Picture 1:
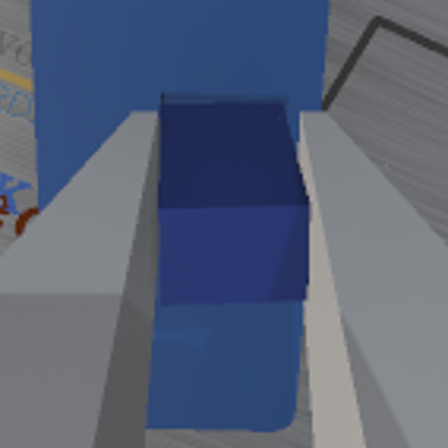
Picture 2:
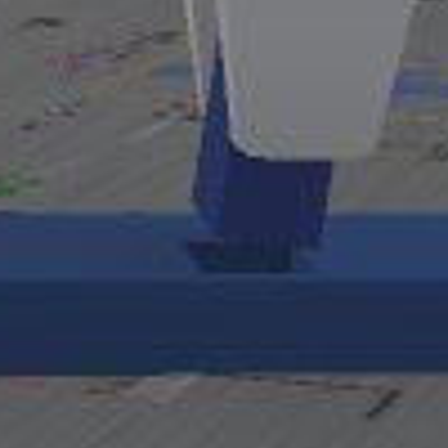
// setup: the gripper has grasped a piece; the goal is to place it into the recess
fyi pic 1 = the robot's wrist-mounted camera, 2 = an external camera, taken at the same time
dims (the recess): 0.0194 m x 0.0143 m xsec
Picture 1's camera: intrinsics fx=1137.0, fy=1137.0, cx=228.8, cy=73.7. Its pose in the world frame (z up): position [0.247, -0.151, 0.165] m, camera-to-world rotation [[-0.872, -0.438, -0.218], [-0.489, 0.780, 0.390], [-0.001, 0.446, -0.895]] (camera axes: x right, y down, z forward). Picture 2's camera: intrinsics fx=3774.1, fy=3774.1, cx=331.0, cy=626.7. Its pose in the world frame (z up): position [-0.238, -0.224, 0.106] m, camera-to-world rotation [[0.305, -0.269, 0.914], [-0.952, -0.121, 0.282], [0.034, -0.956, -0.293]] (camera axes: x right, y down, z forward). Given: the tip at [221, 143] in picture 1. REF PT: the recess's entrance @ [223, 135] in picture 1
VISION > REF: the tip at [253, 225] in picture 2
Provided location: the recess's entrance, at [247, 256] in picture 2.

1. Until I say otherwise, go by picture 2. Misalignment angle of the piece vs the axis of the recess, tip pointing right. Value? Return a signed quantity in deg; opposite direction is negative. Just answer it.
-8
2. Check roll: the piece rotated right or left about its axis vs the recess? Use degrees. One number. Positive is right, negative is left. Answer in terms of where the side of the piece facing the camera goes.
2
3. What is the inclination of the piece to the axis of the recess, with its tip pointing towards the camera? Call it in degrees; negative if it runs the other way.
-2
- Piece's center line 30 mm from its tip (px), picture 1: [232, 234]
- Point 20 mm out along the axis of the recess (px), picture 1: [222, 206]
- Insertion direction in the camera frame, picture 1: [0.00, -0.45, 0.89]
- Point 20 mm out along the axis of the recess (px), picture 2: [251, 97]
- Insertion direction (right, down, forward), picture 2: [-0.03, 0.96, 0.29]
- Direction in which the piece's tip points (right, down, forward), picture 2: [-0.17, 0.93, 0.31]
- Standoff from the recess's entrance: 3.8 mm
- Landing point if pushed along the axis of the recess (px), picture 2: [253, 255]
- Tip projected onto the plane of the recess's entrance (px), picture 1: [221, 131]
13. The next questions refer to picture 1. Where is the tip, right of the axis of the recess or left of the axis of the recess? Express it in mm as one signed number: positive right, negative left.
-0.3
